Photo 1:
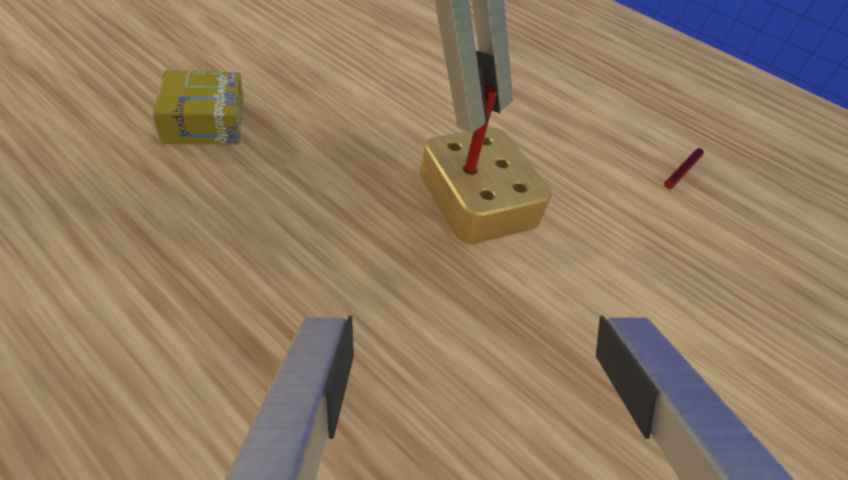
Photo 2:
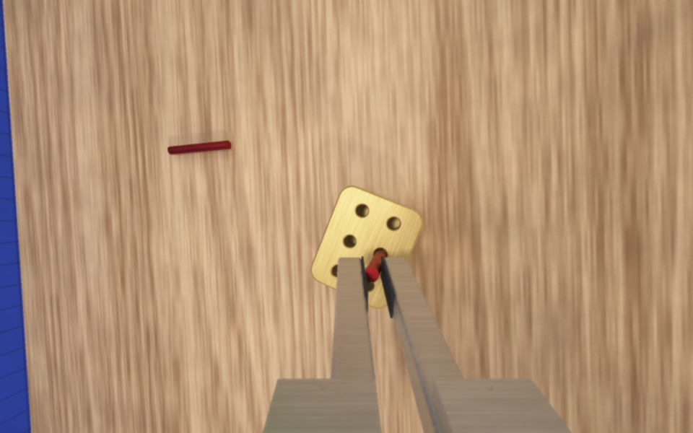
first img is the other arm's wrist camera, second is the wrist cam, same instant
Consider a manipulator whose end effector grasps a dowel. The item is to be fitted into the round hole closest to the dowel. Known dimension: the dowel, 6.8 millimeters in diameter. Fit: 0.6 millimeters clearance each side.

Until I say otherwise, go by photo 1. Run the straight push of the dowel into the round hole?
Yes. It's lined up and straight, so guide it straight in.
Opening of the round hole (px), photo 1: (470,169)
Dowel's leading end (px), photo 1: (470,168)
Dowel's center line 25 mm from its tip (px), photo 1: (479,133)
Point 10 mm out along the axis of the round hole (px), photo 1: (473,155)
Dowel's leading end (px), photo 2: (380,255)
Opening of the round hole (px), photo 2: (380,254)
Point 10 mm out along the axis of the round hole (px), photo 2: (379,257)
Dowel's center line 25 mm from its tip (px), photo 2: (376,263)
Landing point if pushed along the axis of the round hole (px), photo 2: (380,255)
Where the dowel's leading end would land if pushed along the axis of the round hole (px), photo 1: (470,168)
